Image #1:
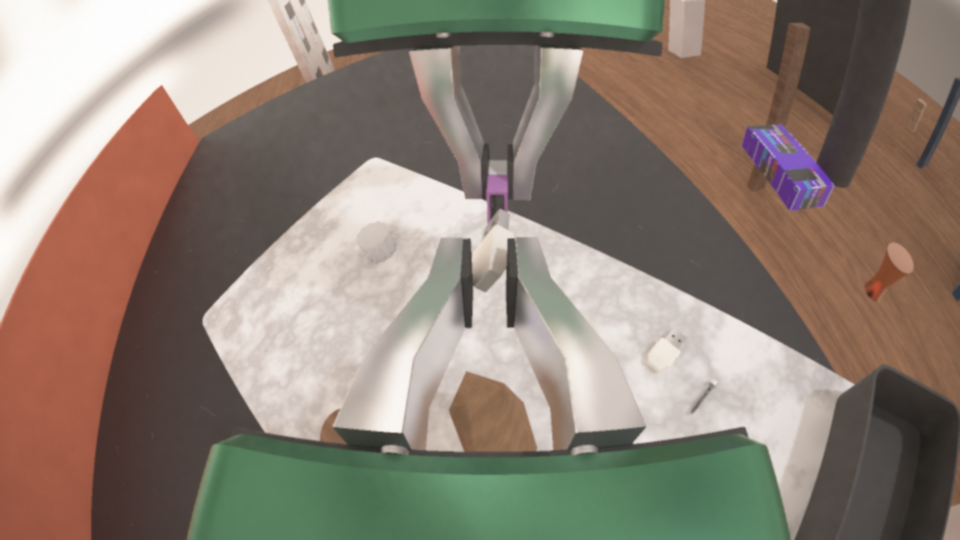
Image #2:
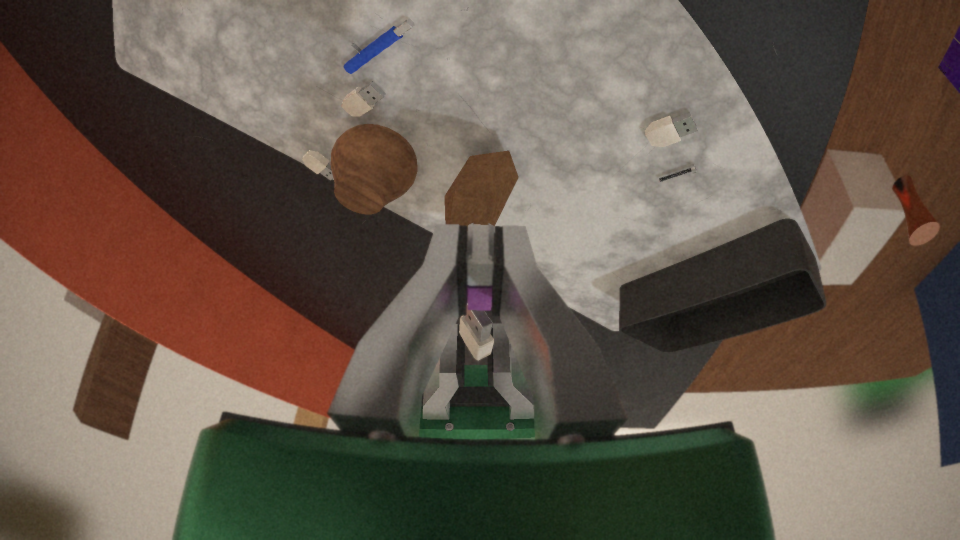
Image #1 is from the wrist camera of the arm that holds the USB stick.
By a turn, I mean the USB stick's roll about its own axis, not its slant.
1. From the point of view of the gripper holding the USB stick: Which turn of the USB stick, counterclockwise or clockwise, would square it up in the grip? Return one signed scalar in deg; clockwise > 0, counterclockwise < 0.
-31
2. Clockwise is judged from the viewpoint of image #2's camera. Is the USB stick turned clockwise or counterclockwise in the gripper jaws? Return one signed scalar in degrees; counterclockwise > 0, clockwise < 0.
31
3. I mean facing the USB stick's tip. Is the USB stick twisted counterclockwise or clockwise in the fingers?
Counterclockwise
